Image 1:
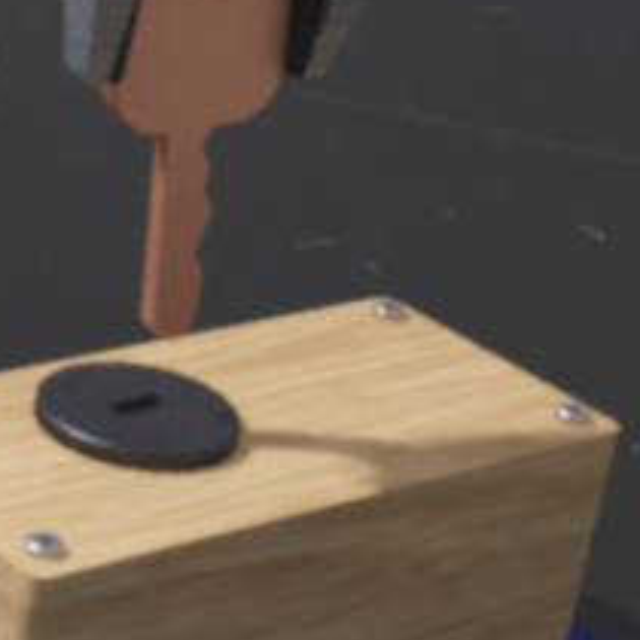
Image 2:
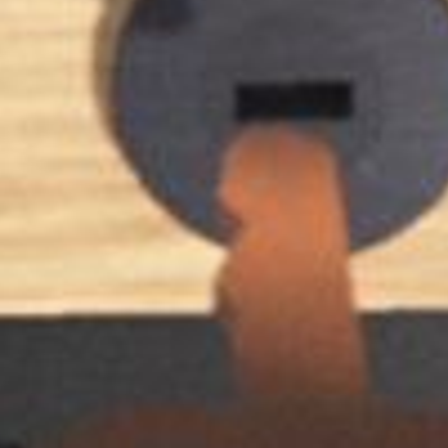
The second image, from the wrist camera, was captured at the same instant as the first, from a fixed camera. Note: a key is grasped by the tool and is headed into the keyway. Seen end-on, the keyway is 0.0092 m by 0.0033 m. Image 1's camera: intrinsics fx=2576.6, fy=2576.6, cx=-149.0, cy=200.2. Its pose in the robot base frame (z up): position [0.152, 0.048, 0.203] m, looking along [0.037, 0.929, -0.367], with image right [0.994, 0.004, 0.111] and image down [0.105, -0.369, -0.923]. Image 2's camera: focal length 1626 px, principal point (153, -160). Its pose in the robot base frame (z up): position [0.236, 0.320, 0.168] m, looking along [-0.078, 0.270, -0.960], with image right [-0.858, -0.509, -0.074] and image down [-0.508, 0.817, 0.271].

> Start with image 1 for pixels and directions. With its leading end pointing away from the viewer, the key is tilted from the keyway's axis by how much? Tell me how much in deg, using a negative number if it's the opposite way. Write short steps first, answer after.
If it were straight, the key would be seen about 66° from end-on
It's seen about 67° from end-on
Its rear end leans 67 - 66 = 1° away from the viewer, so its leading end points toward the viewer
So: -1

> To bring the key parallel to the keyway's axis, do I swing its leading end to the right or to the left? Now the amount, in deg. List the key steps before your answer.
Leading end at (170, 336)
30 mm back along its center line: (189, 125)
If it were straight, that would be at (206, 128)
The difference has a component of 17.8 px to the left
At about 7.72 px/mm, that's 17.8 / 7.72 = 2.3 mm
Its rear end leans asin(2.3 / 30) = 4° that way, so its leading end points to the right
So: 4° left
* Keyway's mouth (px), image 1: (139, 404)
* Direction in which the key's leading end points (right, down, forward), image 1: [-0.04, 0.94, 0.34]
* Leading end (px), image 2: (267, 143)
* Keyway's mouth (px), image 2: (293, 101)
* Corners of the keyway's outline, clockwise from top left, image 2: (232, 83), (353, 80), (354, 119), (234, 122)
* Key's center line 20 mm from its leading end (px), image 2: (281, 316)
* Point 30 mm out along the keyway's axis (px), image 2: (298, 318)
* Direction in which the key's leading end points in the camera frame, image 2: [0.02, -0.33, 0.94]
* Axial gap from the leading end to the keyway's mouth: 10.8 mm
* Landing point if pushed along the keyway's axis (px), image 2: (267, 79)
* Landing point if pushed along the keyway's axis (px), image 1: (158, 408)

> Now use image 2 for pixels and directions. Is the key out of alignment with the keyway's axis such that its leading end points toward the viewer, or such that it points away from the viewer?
Toward

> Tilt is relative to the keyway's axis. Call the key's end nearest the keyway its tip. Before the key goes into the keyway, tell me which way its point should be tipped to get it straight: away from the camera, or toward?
Away
